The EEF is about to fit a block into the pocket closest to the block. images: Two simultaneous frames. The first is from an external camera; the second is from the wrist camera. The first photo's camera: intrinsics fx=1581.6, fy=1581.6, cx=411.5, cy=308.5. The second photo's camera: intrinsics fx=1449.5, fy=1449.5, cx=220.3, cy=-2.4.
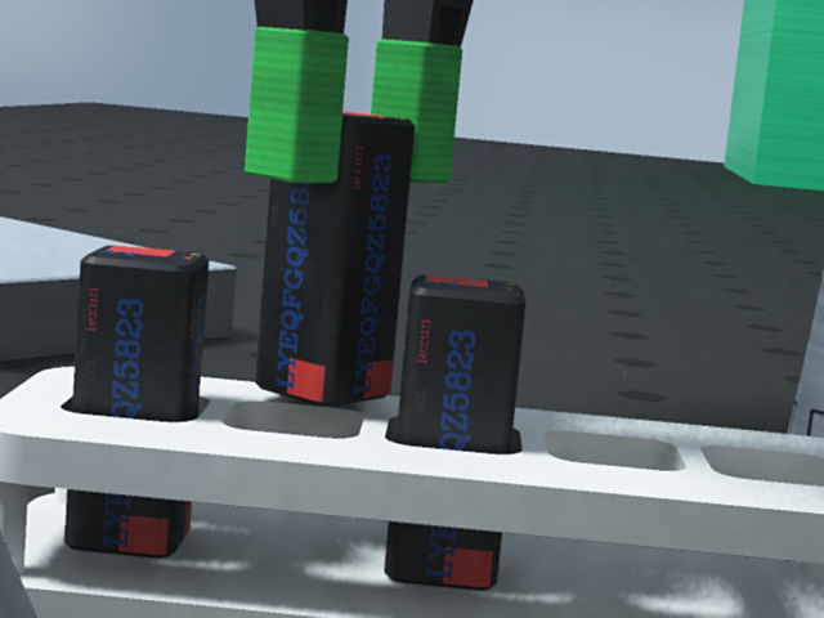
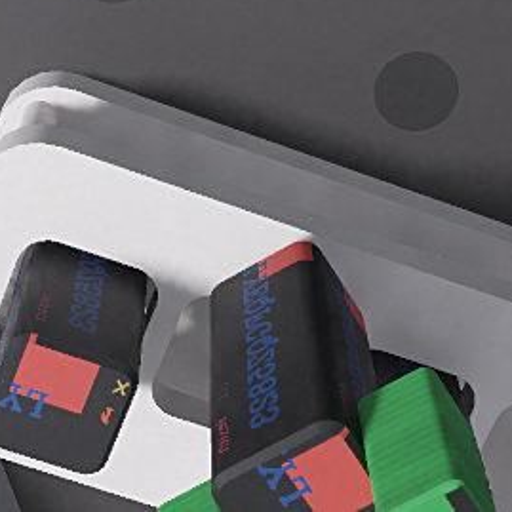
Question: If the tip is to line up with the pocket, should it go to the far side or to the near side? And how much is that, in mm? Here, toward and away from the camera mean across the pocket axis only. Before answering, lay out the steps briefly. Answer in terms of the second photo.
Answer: The second photo: tip at [287, 307], pocket at [234, 370]
The first photo: tip at [322, 392], pocket at [295, 419]
Let g be the gap along the axis, d the offset away from the second photo's camera, and s the offset to the right in the second photo
s ≈ 7.5 mm
In the second photo it looks -7.7 mm out along the axis: 0.52 g + 0.85 d - 0.03 s = -7.7
In the first photo it looks 4.3 mm out along the axis: 0.97 g - 0.21 d + 0.08 s = 4.3
Solving: g = 1.7 mm, d = -9.8 mm
Answer: far side, 9.8 mm
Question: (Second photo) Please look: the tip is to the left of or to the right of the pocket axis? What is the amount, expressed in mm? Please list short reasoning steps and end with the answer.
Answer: Tip at [287, 307], pocket at [234, 370]
Gap along the axis ≈ 1.7 mm
Pushed straight in, it lands at [286, 301]
Its miss has a component of 56.2 px right
Scale that way ≈ 7.5 px/mm
Offset = 56.2 / 7.5 = 7.5 mm
Answer: right, 7.5 mm
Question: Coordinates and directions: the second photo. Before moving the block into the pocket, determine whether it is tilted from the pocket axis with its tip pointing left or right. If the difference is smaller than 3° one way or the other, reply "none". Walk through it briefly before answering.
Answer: Tip at [287, 307]
30 mm back along its center line: [301, 441]
If it were straight, that would be at [301, 441]
The difference has a component of 0.0 px left
At about 8.98 px/mm, that's 0.0 / 8.98 = 0.0 mm
Its back end leans asin(0.0 / 30) = 0° that way
Answer: none
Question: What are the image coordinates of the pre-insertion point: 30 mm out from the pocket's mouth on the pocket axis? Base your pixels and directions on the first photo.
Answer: [312, 211]
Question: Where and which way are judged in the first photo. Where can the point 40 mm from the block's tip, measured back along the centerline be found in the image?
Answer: [344, 126]
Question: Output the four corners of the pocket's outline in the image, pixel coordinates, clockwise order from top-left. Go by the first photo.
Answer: [238, 398], [366, 411], [357, 441], [217, 427]
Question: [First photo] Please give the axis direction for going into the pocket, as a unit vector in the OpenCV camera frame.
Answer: [-0.09, 0.98, 0.15]
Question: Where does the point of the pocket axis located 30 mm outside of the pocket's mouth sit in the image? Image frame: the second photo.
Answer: [239, 511]
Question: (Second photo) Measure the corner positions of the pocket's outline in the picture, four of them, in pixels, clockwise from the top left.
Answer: [192, 286], [328, 332], [275, 450], [142, 406]
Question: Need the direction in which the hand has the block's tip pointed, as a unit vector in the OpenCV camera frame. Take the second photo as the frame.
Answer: [-0.01, -0.29, 0.96]
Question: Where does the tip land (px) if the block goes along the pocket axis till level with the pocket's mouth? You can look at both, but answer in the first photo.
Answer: [321, 403]
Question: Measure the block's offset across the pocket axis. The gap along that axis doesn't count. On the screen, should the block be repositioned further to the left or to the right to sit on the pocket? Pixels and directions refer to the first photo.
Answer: It should be repositioned further to the left.
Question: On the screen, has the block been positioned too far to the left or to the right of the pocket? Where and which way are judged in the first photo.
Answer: It has been positioned too far to the right.
